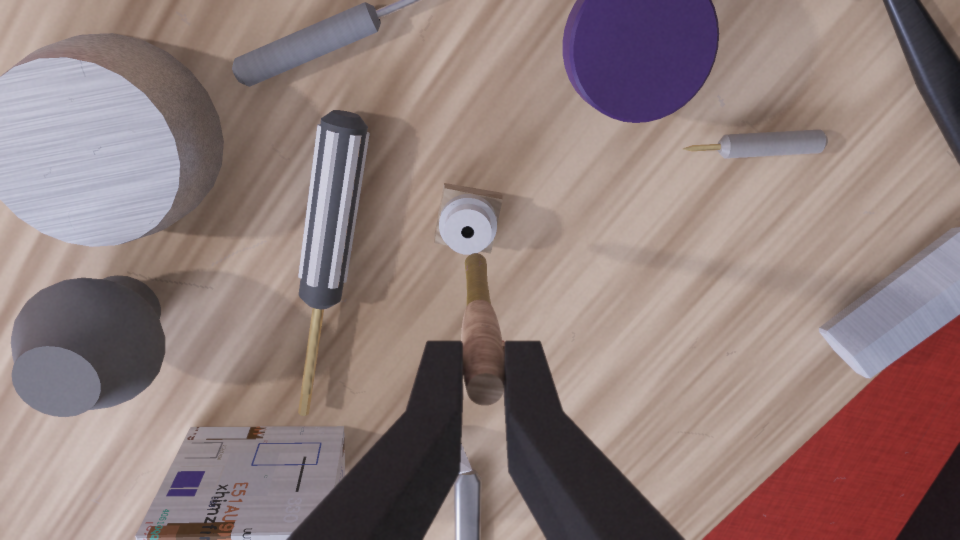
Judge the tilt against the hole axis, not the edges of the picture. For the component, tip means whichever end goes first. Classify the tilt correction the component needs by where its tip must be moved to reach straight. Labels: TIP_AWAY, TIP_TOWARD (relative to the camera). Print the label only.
TIP_TOWARD
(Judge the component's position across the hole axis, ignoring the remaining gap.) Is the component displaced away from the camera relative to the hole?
Yes
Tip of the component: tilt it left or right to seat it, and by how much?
Right by 2°
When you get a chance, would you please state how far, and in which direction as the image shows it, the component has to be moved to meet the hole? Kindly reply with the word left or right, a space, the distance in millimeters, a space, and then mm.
left 3 mm
